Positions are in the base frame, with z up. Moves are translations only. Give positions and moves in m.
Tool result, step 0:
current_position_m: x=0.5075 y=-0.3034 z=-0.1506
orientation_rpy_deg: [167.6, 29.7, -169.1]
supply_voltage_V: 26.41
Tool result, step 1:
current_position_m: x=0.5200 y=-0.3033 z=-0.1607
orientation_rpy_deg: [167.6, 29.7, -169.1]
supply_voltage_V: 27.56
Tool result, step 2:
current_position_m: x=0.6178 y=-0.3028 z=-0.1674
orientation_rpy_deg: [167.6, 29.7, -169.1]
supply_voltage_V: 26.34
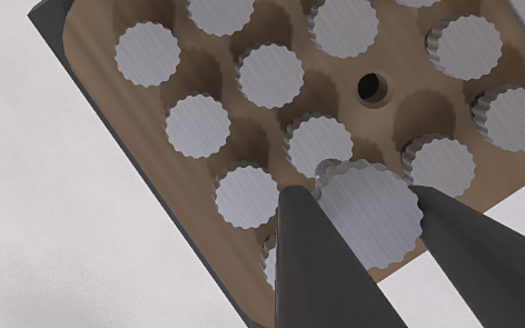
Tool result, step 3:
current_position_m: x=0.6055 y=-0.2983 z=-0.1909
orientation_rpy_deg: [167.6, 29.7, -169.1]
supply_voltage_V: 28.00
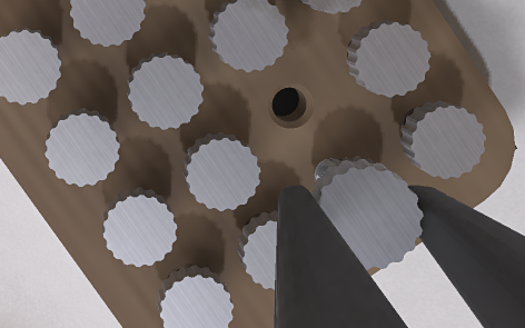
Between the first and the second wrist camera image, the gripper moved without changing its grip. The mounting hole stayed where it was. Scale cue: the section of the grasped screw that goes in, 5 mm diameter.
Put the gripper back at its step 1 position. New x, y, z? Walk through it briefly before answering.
Now at x=0.6055 y=-0.2983 z=-0.1909
Move by x=-0.0855 y=-0.0050 z=0.0302
x: 0.6055 - 0.0855 = 0.5200
y: -0.2983 - 0.0050 = -0.3033
z: -0.1909 + 0.0302 = -0.1607
So: x=0.5200 y=-0.3033 z=-0.1607
